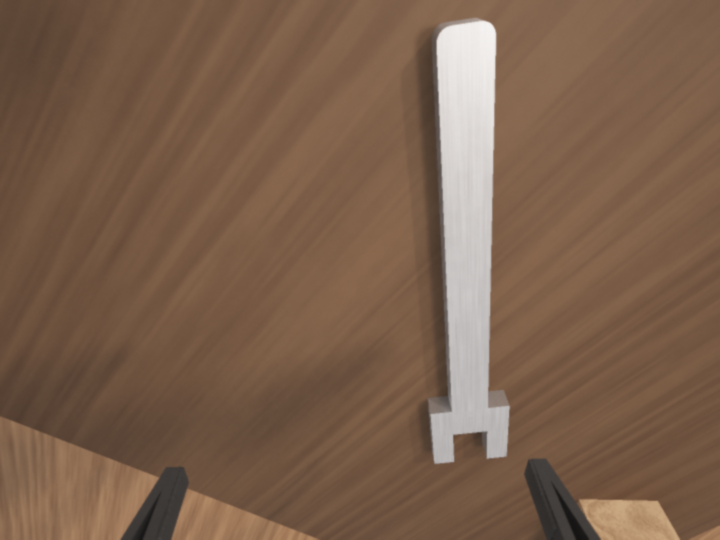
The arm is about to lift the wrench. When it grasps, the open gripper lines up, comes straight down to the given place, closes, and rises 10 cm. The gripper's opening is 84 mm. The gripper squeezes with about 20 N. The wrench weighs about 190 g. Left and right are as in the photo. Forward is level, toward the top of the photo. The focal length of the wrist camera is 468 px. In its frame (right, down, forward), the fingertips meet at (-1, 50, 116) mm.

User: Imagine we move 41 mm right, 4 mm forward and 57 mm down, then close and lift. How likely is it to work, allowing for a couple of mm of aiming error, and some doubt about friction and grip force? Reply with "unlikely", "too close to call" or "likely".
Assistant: too close to call

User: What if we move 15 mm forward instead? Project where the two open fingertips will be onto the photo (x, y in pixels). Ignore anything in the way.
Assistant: (174, 434) and (537, 426)

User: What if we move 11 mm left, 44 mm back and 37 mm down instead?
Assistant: (210, 454) and (441, 449)

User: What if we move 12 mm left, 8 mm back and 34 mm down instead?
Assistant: (184, 392) and (449, 386)

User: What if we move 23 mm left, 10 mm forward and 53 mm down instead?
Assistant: (157, 310) and (412, 305)
